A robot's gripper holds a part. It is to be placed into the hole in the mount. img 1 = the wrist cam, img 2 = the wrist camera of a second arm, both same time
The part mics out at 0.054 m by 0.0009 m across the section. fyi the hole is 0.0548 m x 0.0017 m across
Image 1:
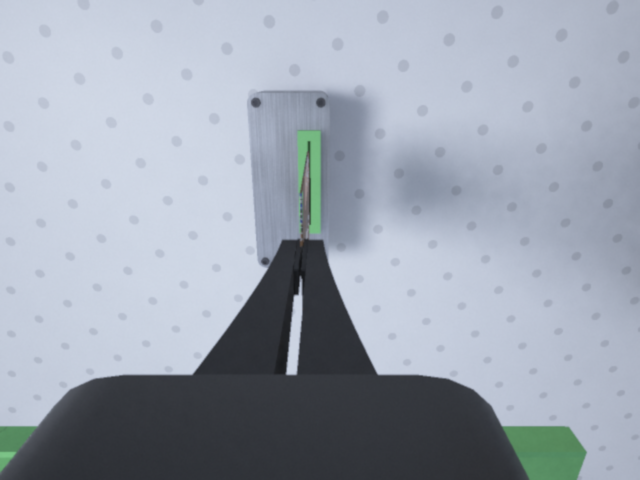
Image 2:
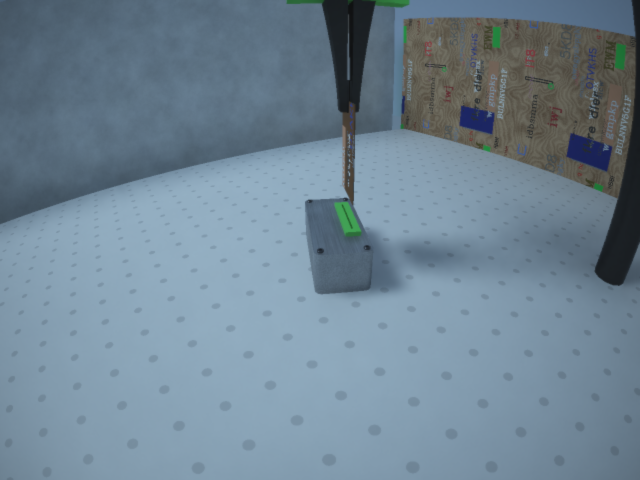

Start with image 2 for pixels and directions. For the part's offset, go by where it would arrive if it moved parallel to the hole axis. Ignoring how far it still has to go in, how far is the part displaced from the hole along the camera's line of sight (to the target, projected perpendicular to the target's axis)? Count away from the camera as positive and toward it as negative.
-1.6 mm
